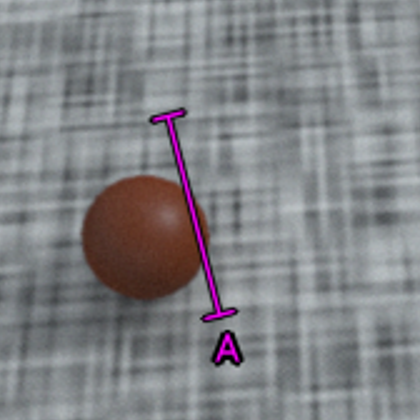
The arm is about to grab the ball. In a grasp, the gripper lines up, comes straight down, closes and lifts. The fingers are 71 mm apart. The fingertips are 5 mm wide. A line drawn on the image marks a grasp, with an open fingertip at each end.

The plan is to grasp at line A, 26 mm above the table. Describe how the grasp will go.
It slips out as the fingers close.
